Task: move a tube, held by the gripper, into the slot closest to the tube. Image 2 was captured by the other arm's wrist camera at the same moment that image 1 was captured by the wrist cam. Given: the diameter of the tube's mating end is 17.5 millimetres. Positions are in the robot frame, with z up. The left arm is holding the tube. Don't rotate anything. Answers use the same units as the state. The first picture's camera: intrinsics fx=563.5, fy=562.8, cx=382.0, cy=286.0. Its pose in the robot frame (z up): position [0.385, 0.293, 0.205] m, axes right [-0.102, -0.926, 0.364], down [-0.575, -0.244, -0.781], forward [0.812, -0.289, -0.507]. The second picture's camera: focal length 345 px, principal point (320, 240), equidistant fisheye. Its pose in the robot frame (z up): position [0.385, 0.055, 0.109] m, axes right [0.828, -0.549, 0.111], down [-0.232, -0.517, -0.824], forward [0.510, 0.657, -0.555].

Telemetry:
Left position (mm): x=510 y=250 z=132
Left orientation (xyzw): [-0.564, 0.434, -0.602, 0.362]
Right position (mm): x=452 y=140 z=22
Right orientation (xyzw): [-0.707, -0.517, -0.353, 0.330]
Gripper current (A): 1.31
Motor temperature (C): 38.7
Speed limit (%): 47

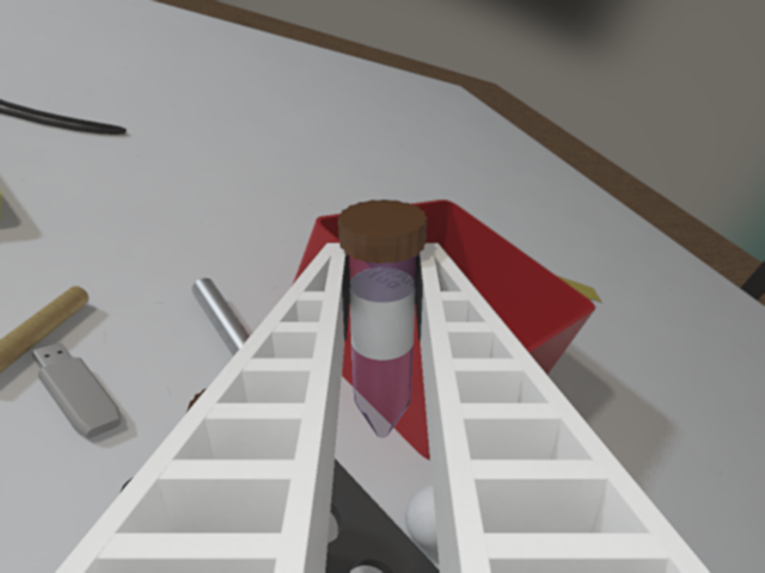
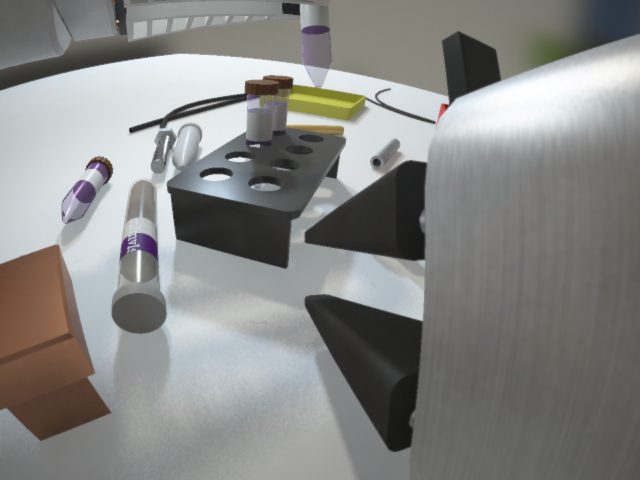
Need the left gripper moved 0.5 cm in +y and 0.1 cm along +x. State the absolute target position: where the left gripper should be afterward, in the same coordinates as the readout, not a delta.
x=511 y=255 z=132
